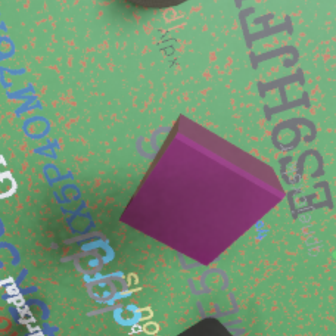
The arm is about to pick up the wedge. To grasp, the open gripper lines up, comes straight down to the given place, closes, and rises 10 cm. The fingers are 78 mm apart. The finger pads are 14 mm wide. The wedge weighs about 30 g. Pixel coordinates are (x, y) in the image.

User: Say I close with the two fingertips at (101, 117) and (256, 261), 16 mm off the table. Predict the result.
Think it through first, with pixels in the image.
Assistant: Way in: clear.
The fingers overlap it by 8 mm from their tips.
Width at the pads: 42 mm
Once gripped, the pads press on it about 20° from head-on.
Weight: about 30 g
Center of mass: (203, 188), 6 mm horizontally from the middle of where it's gripped
The pads can hold that.
Answer: It's held firmly, and lifts cleanly.
